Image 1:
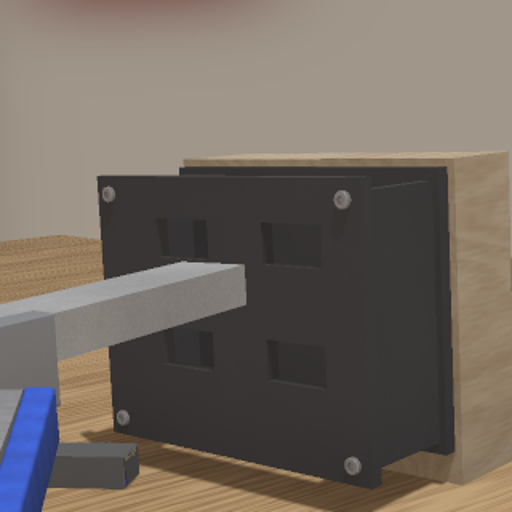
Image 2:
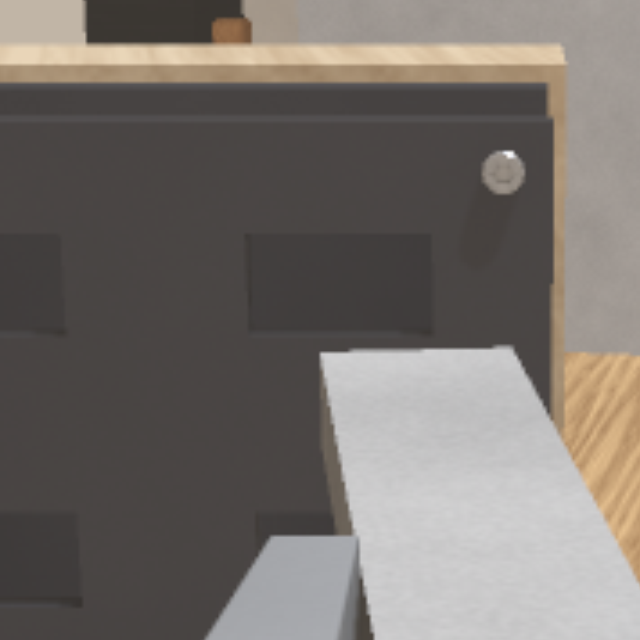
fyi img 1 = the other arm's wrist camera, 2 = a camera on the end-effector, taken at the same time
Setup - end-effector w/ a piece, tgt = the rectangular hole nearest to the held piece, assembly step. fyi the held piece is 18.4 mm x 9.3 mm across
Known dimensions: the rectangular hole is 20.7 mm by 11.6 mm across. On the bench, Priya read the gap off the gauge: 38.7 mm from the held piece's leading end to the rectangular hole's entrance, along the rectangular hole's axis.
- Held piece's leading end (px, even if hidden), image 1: (216, 281)
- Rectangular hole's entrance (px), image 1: (290, 245)
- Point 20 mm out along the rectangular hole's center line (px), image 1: (239, 255)
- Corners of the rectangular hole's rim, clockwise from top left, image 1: (260, 222), (320, 225), (322, 269), (262, 265)
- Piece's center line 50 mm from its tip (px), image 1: (67, 321)
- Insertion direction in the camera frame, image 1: [0.67, -0.13, 0.73]
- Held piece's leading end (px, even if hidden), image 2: (415, 394)
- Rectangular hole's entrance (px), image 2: (339, 285)
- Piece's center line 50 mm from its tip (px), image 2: (467, 548)
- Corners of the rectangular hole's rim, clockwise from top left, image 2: (245, 232), (432, 232), (433, 336), (248, 336)
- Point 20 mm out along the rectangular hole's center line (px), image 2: (326, 320)
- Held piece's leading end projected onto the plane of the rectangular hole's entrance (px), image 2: (428, 315)
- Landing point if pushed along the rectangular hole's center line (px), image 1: (320, 260)
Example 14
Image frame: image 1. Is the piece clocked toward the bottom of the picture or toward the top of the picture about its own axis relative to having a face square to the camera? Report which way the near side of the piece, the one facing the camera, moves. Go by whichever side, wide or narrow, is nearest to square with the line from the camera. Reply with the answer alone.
Down
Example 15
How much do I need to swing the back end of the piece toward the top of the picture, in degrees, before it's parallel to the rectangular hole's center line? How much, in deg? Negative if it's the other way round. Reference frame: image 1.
1.9
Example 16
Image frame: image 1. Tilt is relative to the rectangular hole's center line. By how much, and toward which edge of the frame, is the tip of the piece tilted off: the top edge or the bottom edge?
1.9° toward the top edge
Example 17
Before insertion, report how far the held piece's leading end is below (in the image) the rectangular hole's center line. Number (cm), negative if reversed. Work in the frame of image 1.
0.5
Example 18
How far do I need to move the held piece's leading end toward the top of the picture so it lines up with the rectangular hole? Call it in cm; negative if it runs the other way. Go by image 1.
0.5
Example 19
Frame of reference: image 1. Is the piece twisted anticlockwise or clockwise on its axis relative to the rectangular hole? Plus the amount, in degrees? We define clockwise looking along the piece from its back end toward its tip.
0.0 degrees
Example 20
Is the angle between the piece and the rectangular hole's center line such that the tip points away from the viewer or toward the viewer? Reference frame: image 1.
Away
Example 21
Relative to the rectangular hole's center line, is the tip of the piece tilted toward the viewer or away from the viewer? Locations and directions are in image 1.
Away
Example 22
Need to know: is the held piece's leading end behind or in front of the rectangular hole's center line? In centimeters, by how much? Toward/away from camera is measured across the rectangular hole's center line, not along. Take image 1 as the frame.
In front, 0.9 cm
